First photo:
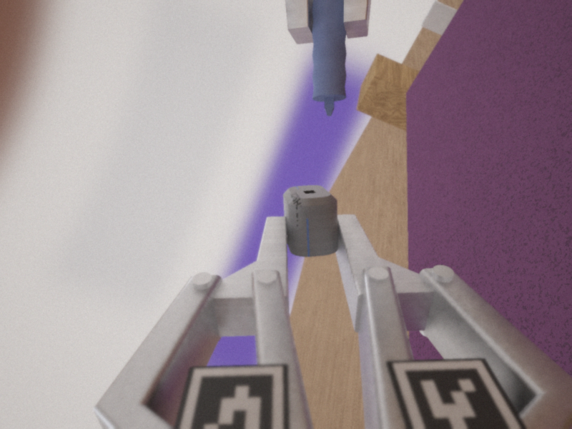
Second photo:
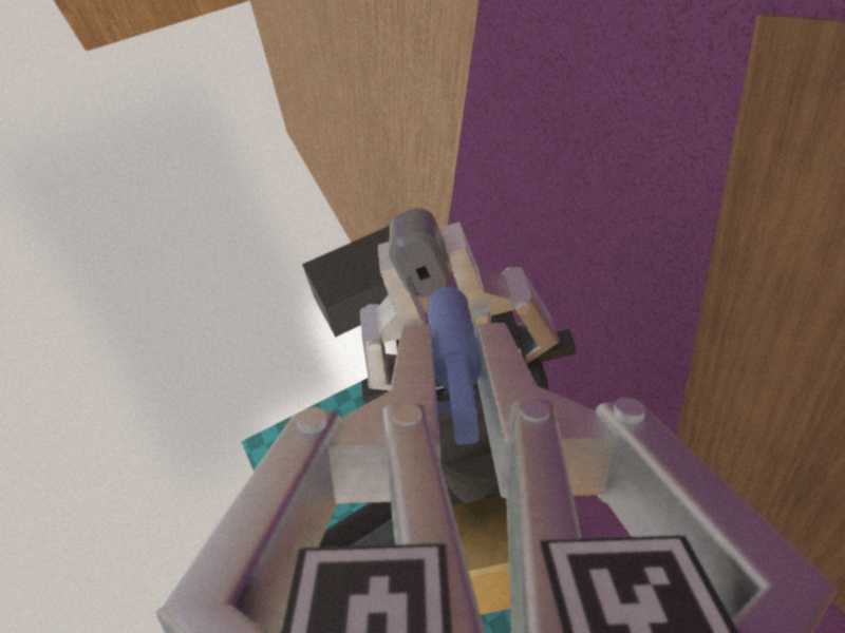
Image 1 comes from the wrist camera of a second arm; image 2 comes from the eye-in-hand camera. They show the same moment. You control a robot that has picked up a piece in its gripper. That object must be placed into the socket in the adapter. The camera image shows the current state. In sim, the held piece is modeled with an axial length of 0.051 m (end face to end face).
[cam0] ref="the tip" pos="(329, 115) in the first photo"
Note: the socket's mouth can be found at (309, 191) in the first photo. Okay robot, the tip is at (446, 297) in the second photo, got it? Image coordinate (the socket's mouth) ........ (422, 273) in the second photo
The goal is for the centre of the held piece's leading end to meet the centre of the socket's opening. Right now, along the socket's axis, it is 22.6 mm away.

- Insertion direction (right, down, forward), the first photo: [0.06, 0.96, 0.28]
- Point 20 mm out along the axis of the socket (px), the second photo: (425, 313)
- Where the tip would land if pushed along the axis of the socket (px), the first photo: (330, 187)
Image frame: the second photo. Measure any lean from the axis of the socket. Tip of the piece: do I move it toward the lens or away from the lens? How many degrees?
Toward the lens, 9°
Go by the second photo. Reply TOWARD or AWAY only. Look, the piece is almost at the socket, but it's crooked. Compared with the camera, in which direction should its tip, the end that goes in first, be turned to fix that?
TOWARD
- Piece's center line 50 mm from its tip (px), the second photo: (465, 422)
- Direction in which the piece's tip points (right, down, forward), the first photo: [0.02, 0.99, 0.12]
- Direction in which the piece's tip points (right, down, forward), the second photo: [-0.02, -0.49, 0.87]
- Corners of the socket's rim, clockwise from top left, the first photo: (303, 191), (313, 190), (315, 192), (305, 193)
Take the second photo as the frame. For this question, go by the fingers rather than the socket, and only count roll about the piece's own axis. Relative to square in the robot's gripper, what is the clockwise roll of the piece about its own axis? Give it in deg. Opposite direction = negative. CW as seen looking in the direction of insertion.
-6
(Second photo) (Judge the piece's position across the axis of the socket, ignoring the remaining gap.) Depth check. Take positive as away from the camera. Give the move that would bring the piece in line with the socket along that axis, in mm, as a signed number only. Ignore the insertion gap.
+6.6
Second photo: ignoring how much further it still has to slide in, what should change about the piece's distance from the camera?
make it farther
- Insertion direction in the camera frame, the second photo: [-0.03, -0.62, 0.78]
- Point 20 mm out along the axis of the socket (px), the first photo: (307, 126)
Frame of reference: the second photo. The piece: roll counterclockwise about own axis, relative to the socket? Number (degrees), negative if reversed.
-15
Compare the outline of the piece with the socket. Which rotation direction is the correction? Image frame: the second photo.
Counterclockwise
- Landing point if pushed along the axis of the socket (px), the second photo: (441, 252)
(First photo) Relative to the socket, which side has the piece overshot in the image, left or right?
Right
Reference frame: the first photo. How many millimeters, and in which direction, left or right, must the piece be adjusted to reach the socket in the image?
6.8 mm, left
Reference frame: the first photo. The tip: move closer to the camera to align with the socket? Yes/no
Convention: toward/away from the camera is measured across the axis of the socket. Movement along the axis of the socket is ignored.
Yes
